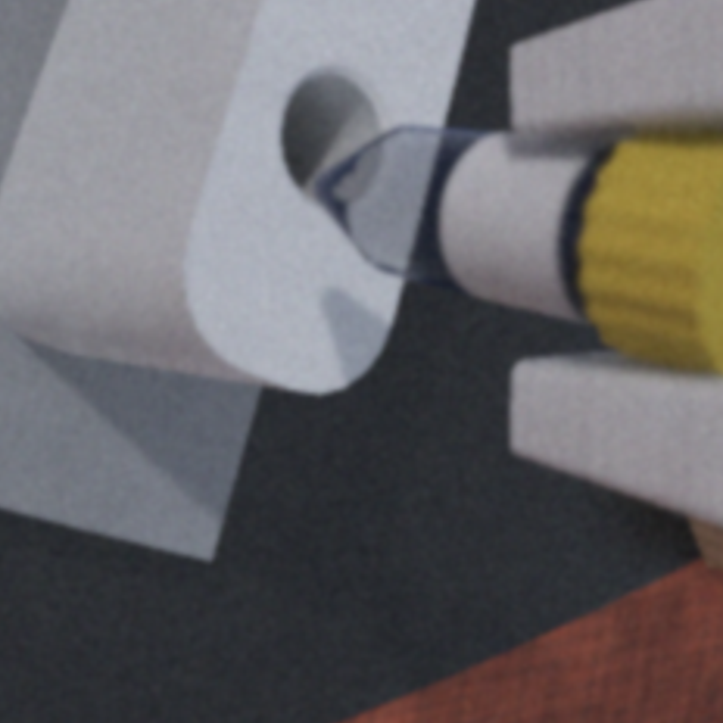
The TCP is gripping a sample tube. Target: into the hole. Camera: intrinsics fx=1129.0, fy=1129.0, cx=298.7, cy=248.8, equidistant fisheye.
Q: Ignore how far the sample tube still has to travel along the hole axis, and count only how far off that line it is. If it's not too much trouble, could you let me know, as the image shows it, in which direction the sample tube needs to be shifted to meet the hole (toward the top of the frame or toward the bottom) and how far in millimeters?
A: Toward the top of the frame, 4.4 mm
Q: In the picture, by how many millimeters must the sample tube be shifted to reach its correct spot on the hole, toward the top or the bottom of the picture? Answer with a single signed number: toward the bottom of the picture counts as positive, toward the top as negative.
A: -4.4 mm
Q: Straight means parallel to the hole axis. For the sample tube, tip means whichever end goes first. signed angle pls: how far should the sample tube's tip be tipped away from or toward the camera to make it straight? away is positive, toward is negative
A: -5°
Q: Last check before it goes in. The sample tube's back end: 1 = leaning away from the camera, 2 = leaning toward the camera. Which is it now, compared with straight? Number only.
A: 2
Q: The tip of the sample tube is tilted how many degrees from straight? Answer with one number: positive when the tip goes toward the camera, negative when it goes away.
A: -5°
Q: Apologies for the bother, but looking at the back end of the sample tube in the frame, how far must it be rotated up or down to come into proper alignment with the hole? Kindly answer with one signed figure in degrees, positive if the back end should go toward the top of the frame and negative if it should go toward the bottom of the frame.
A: +7°
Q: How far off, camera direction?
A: 13.4 mm too close to the camera.
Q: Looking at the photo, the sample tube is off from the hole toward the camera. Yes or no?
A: Yes
